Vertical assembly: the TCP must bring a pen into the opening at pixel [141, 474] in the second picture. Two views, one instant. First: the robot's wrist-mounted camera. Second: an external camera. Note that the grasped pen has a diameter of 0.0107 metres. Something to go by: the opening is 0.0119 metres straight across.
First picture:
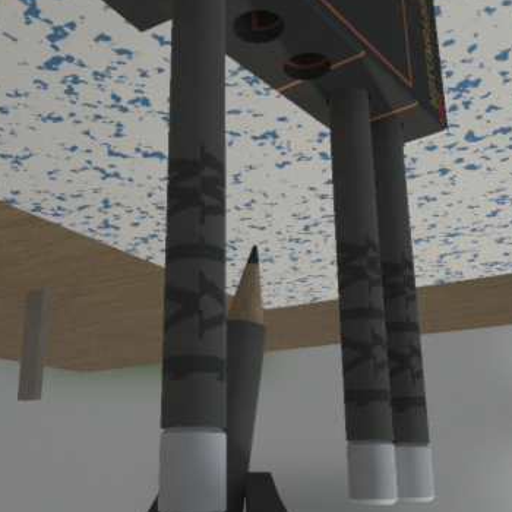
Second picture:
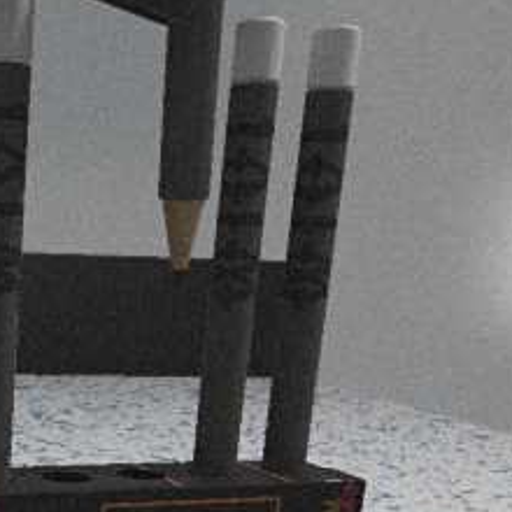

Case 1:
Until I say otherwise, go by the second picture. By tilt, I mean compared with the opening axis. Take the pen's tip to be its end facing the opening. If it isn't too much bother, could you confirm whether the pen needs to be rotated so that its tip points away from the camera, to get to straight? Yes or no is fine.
No
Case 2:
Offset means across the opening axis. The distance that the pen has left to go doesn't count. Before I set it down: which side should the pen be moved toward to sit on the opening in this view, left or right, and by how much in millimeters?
Left, 4.5 millimeters
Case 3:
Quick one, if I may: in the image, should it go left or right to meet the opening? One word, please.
left
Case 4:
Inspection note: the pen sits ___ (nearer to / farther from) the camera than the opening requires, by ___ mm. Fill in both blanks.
Nearer to, 14.4 mm
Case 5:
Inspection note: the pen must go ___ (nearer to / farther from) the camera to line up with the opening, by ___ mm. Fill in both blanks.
Farther from, 14.4 mm
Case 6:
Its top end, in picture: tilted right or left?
left
